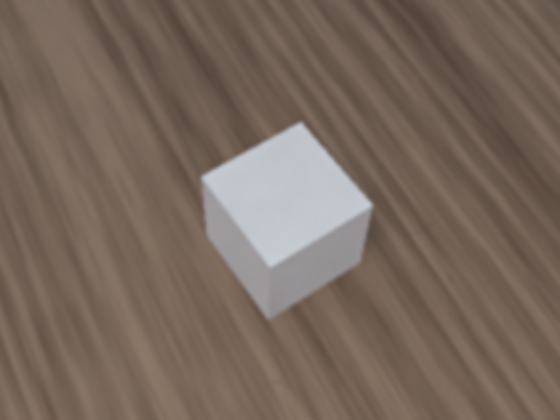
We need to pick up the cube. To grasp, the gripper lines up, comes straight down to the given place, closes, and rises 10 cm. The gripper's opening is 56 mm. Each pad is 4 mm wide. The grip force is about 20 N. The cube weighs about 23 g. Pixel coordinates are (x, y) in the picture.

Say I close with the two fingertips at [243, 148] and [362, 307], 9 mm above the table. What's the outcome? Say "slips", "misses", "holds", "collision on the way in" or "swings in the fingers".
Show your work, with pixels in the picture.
Way in: clear.
The fingers overlap it by 20 mm from their tips.
Width at the pads: 29 mm
Once gripped, the pads press on it head-on.
Weight: about 23 g
Center of mass: [284, 221], 5 mm horizontally from the middle of where it's gripped
The pads can hold that.
Answer: holds
